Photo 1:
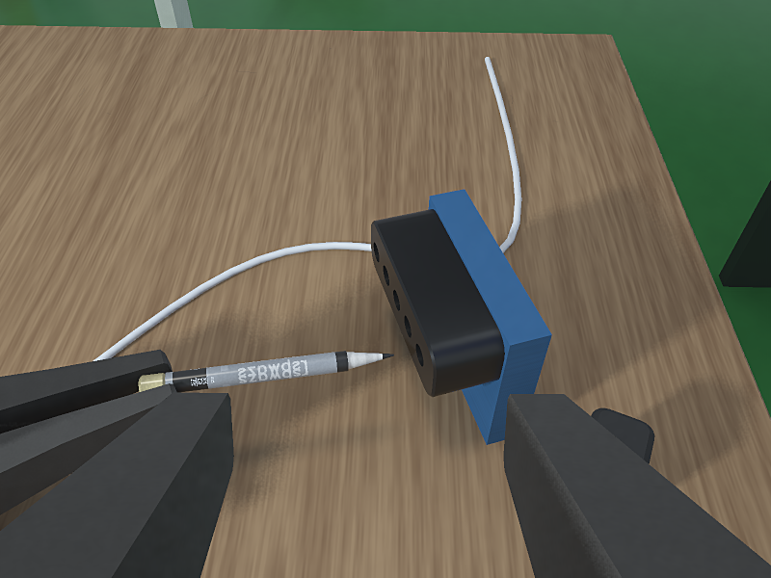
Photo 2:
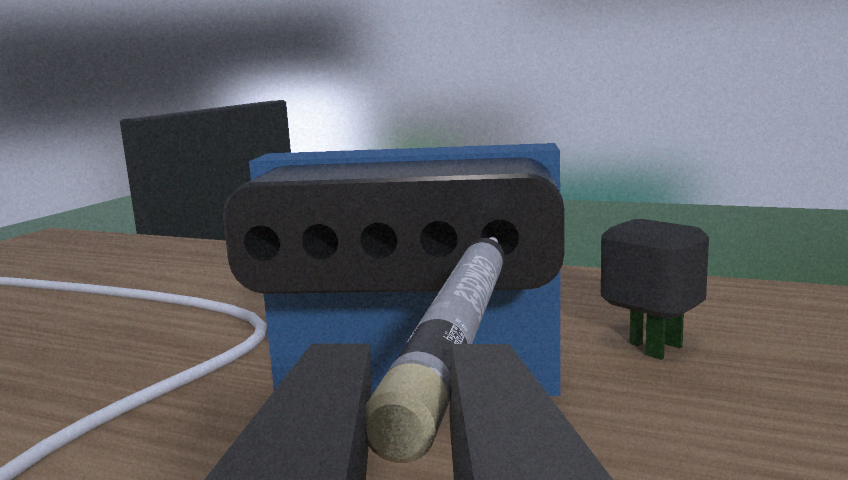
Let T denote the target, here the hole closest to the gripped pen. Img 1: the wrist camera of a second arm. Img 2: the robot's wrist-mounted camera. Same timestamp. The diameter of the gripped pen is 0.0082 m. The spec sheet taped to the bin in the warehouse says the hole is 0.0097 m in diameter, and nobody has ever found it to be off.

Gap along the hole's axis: 10.8 mm
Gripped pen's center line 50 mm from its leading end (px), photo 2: [463, 298]
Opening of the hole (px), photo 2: [499, 237]
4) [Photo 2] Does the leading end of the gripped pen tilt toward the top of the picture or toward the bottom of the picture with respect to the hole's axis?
Down
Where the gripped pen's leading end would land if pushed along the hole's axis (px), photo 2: [494, 227]
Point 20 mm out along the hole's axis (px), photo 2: [500, 259]
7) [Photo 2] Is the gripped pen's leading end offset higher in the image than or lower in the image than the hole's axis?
Higher
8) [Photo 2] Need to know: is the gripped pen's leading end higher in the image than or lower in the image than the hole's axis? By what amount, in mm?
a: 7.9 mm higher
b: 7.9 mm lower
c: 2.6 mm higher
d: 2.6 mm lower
c
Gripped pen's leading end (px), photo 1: [393, 354]
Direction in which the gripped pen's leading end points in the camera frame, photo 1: [0.98, -0.11, 0.17]
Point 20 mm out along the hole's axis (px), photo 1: [372, 366]
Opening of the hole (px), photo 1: [419, 355]
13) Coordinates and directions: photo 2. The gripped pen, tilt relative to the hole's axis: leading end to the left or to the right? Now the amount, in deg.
Right, 6°
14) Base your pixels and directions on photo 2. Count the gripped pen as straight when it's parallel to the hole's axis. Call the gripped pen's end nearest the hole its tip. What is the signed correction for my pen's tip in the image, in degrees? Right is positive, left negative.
-6°
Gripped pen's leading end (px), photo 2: [494, 238]
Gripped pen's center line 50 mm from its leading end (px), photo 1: [269, 370]
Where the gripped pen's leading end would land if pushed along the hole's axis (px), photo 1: [418, 348]
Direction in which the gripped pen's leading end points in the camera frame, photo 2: [0.20, -0.20, 0.96]
